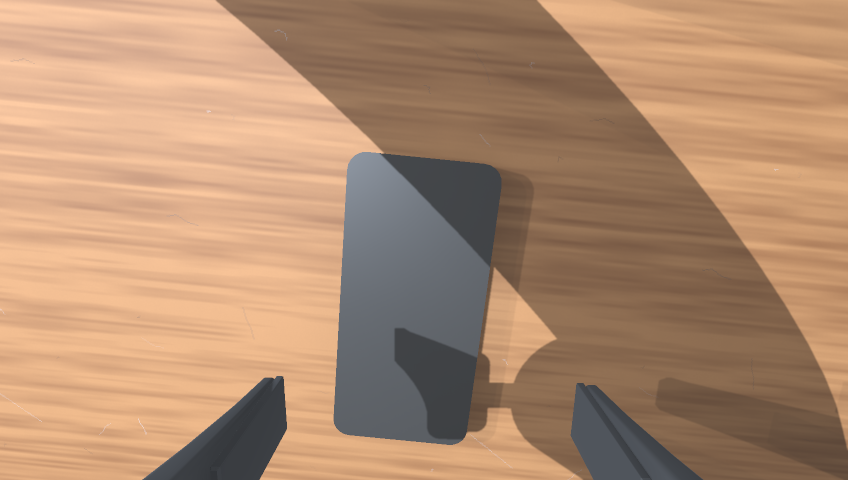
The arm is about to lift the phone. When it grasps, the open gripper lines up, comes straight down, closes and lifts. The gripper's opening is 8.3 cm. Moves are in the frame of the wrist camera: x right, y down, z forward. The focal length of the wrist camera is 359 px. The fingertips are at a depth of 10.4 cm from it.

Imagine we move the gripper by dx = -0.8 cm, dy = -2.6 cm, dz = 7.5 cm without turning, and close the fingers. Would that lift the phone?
Yes

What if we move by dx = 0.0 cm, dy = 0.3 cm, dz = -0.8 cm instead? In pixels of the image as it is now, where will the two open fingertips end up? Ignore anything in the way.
(275, 424) and (584, 432)

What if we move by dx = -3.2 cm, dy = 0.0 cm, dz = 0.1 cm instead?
(177, 401) and (461, 408)

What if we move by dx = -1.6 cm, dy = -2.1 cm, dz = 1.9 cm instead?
(260, 316) and (503, 321)

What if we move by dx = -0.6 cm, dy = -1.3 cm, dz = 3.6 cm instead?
(306, 327) and (518, 331)

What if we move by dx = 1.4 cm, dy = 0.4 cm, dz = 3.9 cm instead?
(358, 368) and (566, 372)

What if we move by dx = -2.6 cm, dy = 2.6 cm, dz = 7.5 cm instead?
(291, 387) and (458, 391)

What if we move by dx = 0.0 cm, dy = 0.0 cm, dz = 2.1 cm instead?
(308, 375) and (547, 380)

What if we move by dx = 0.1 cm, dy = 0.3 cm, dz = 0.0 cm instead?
(289, 412) and (576, 419)
